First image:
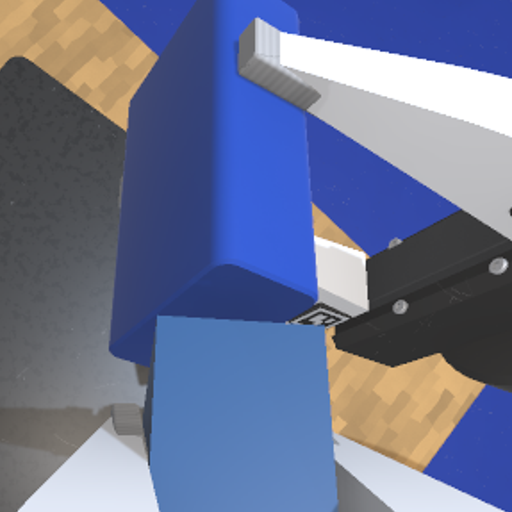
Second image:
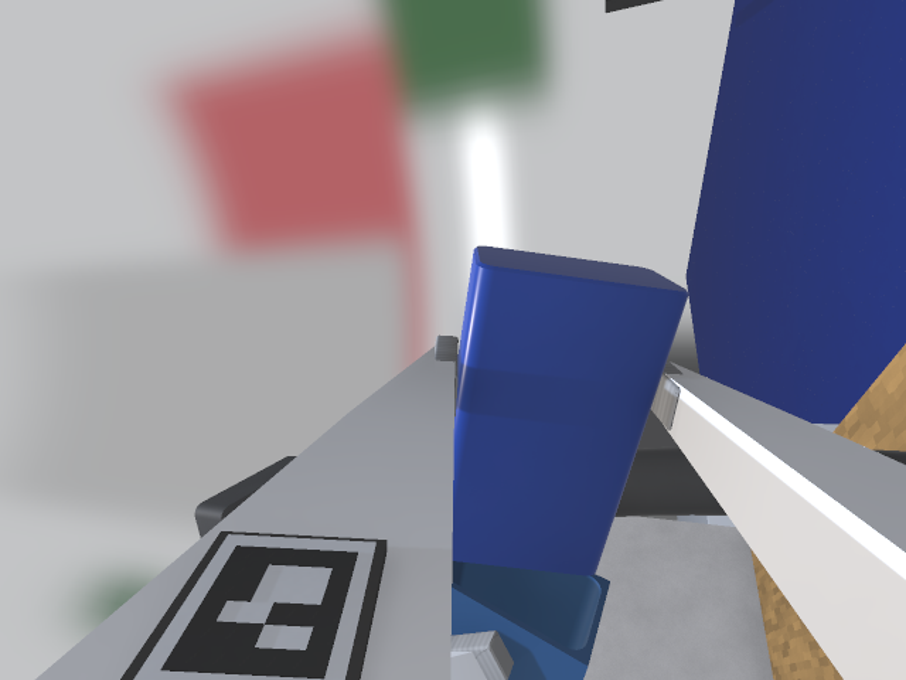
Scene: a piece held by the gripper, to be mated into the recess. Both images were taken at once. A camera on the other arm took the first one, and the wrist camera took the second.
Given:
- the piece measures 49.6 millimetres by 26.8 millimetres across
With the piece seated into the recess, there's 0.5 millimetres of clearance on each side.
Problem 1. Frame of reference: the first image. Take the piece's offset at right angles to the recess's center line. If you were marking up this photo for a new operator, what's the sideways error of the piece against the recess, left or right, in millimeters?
Left, 3.3 mm

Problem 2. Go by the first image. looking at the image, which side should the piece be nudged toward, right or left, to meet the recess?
right

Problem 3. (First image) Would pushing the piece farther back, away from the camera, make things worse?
No

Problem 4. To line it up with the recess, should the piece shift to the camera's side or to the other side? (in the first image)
the other side
